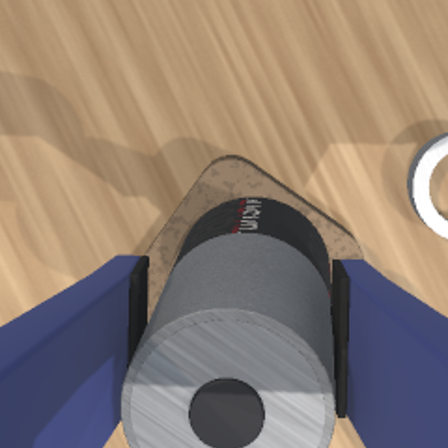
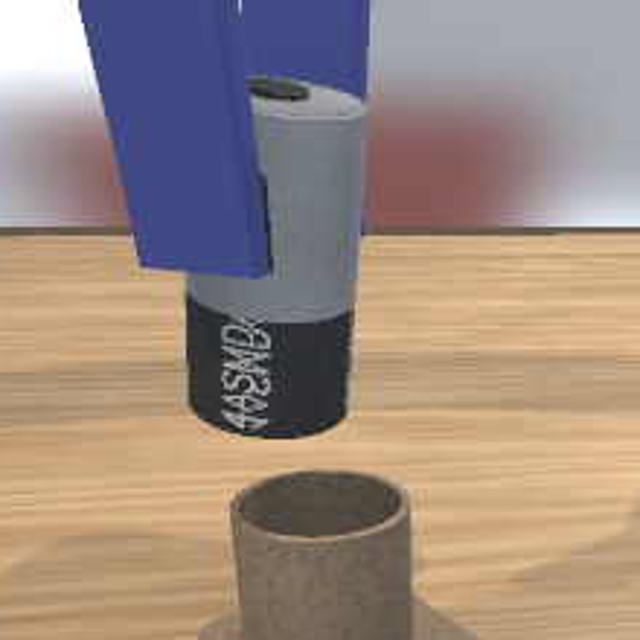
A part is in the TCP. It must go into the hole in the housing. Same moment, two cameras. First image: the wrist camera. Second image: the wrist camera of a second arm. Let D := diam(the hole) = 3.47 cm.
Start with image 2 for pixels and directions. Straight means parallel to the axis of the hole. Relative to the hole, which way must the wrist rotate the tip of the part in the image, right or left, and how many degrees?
Right, 6 degrees

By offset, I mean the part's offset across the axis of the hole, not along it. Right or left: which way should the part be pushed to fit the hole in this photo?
It should be pushed to the right.

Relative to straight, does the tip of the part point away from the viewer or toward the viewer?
away

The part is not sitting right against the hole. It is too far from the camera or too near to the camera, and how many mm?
Too far from the camera, by 7.8 mm.

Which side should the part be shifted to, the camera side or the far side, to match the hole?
The camera side, 7.8 mm.

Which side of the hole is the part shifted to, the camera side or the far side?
The far side, 7.8 mm.
